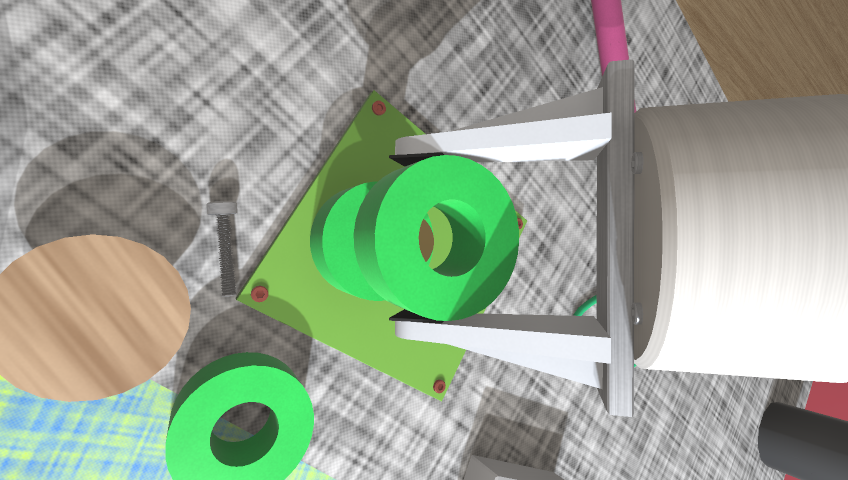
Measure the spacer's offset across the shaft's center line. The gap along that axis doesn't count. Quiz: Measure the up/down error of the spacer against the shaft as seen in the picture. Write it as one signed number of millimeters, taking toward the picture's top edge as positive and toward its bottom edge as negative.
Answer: +1 mm

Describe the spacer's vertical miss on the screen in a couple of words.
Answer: Too far up

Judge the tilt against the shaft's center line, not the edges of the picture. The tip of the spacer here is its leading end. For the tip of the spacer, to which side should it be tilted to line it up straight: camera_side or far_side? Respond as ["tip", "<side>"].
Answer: ["tip", "camera_side"]

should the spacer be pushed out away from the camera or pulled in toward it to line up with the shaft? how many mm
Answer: pulled in toward the camera, 1 mm

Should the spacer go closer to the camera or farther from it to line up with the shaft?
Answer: Closer
